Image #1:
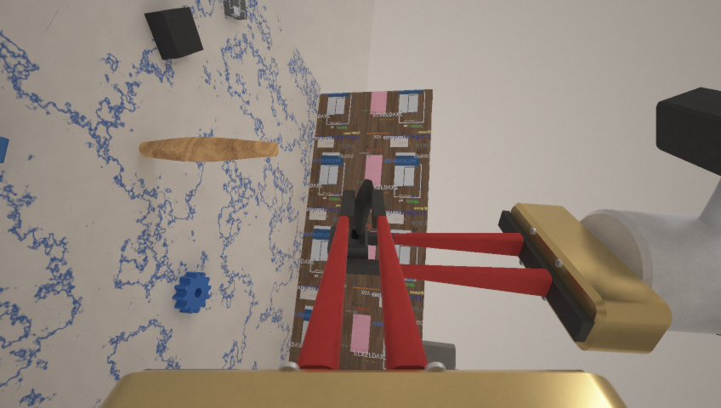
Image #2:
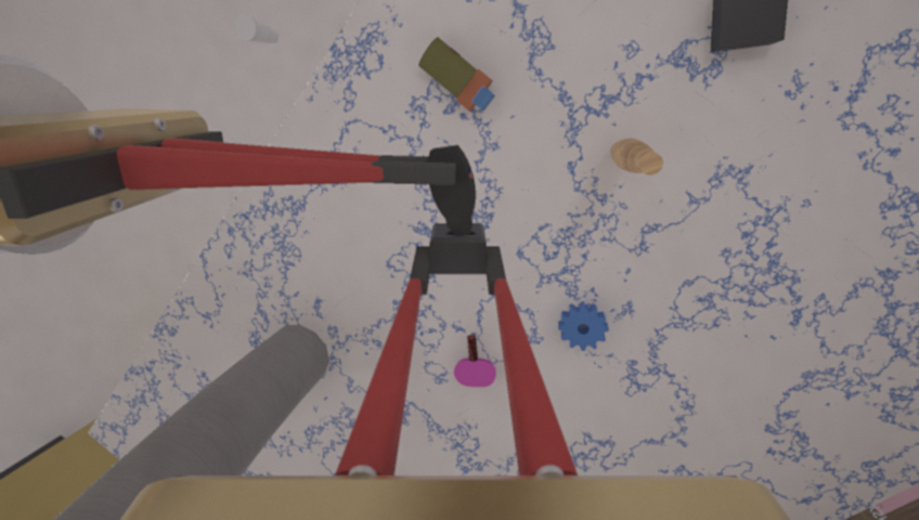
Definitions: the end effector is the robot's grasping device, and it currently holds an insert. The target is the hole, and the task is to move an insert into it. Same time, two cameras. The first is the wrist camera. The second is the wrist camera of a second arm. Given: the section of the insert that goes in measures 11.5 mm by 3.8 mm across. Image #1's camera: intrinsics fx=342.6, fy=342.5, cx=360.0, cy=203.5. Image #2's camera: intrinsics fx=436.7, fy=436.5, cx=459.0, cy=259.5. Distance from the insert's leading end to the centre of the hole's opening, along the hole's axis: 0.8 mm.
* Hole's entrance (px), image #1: [355, 233]
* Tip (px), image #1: [360, 231]
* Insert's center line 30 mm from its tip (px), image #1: [364, 193]
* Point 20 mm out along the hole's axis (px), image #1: [354, 204]
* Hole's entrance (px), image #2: [460, 232]
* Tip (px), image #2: [463, 233]
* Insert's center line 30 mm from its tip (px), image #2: [447, 163]
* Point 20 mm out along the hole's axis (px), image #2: [461, 185]
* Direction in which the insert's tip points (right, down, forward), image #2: [0.21, 0.88, 0.43]
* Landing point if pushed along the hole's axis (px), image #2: [463, 235]
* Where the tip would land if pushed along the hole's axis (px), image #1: [360, 232]

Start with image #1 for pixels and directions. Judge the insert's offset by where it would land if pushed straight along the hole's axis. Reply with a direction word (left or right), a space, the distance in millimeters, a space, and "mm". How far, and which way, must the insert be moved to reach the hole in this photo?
left 3 mm

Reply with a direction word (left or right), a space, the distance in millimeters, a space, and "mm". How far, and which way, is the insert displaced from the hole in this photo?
right 3 mm

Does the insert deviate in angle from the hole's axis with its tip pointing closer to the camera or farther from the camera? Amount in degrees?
Farther, 12.0 degrees

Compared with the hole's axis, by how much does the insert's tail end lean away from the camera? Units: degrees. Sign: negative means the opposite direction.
-12.0

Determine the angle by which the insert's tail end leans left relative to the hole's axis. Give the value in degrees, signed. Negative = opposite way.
-4.3

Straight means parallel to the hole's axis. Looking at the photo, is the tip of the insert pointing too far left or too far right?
It's pointing too far left.

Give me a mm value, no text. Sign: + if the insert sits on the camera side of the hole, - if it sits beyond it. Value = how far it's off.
-1

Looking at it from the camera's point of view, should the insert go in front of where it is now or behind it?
front

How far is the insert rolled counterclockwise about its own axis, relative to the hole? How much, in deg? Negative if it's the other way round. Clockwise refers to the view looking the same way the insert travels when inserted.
-19.8

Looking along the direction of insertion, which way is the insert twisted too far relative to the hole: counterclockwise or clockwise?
clockwise

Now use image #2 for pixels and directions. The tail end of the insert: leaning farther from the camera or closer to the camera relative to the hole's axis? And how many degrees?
Closer, 4.8 degrees
